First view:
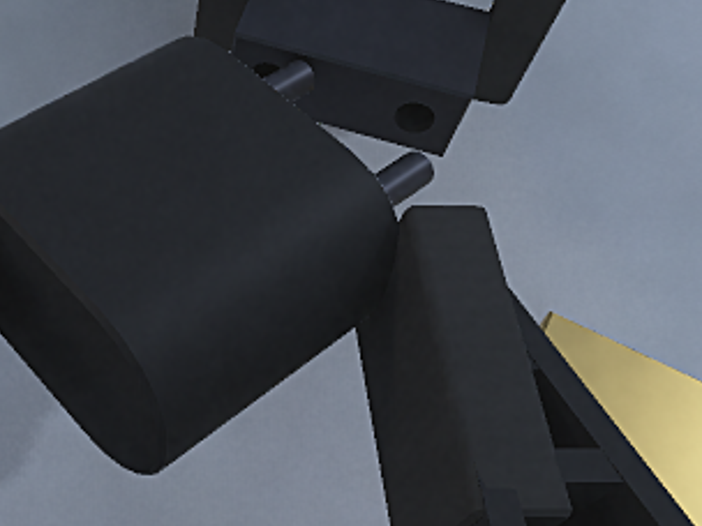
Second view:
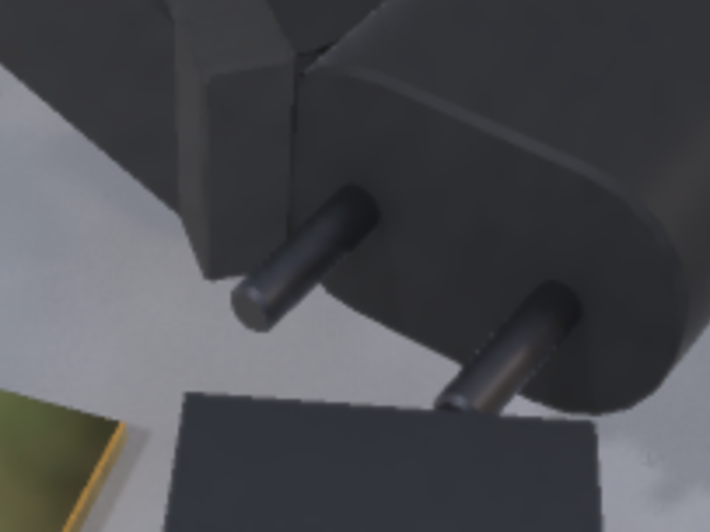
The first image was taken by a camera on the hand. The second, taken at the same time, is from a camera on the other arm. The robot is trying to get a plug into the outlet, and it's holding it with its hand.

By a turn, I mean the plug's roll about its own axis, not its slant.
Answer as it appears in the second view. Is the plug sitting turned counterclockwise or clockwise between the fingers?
Counterclockwise
